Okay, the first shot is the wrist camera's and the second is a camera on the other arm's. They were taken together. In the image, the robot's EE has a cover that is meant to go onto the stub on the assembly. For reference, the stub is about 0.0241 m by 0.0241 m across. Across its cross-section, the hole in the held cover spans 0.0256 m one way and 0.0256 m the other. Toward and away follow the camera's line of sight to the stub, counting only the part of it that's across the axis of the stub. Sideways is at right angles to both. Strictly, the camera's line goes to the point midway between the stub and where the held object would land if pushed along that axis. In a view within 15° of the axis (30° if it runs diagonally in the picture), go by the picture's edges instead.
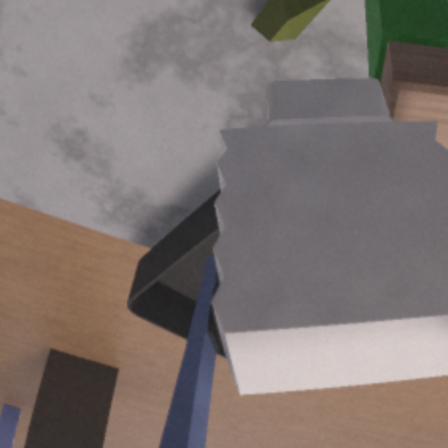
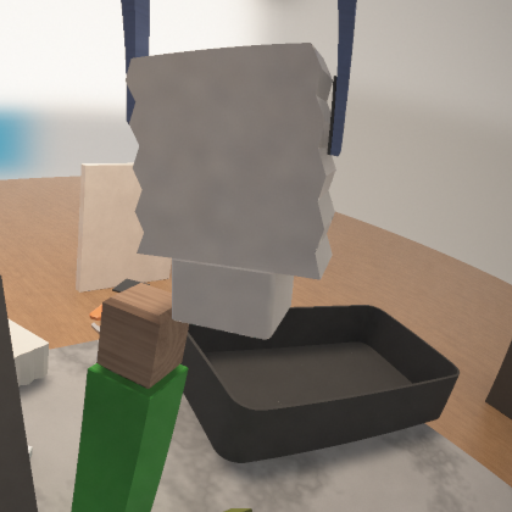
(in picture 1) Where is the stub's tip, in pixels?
[424, 120]
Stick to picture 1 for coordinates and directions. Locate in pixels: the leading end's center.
[321, 124]
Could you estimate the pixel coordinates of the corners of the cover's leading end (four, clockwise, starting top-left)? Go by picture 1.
[265, 81], [380, 77], [370, 162], [269, 167]
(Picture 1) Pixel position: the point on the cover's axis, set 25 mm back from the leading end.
[331, 178]
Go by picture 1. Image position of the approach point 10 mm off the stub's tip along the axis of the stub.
[428, 139]
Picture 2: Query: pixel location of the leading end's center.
[234, 311]
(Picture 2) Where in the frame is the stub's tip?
[149, 297]
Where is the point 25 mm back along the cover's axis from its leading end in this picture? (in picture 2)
[238, 235]
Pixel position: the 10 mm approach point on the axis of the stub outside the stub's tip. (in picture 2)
[152, 271]
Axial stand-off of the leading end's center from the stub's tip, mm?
5.2 mm
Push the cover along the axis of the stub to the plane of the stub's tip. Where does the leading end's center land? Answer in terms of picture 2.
[231, 325]
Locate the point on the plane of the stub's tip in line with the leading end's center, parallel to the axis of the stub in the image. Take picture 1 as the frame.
[322, 114]
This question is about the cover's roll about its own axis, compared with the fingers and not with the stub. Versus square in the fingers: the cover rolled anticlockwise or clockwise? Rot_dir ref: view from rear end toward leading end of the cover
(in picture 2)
Clockwise
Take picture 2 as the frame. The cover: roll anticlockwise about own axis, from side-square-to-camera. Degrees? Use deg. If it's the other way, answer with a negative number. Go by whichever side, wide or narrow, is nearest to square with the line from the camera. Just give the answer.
-17.4
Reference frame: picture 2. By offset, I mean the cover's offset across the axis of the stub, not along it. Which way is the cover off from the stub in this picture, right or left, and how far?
Right, 30.1 mm
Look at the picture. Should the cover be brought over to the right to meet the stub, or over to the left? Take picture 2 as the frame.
left
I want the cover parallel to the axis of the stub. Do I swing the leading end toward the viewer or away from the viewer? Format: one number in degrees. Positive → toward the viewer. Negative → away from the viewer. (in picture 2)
-2.0
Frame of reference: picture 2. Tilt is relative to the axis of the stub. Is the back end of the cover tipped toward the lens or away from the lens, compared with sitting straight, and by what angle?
Away from the lens, 2.0°
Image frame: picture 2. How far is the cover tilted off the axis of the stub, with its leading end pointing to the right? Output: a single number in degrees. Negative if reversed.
7.5
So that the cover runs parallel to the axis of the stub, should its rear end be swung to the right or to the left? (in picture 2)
Right
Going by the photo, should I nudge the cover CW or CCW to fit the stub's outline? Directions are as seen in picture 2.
Nudge it 3.1° CW.
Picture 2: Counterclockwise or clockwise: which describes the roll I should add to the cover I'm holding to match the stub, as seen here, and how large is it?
Clockwise, 3.1°.
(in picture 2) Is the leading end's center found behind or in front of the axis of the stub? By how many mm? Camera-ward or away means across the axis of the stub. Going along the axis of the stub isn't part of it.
In front, 11.3 mm
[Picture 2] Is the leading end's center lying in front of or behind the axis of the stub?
In front
